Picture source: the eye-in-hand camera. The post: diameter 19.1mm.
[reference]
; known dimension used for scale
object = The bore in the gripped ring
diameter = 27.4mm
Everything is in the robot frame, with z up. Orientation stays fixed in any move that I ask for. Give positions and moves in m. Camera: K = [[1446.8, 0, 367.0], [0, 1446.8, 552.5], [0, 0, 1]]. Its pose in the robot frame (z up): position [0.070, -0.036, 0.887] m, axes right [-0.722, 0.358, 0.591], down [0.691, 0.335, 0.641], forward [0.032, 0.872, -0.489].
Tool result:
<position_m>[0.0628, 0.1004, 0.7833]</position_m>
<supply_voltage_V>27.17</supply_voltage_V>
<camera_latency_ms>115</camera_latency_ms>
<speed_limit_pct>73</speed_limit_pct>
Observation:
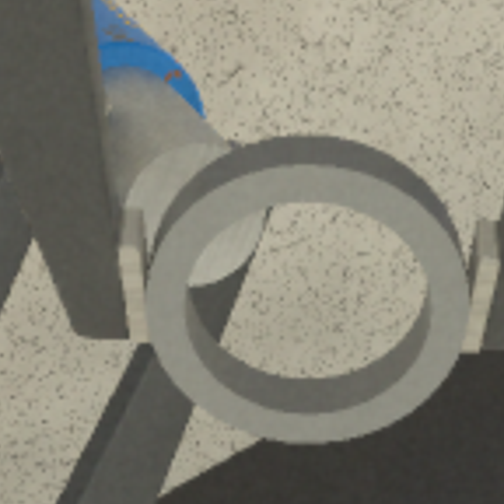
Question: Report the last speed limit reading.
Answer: 73%
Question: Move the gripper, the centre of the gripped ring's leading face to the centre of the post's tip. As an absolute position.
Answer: [0.0661, 0.1104, 0.7551]
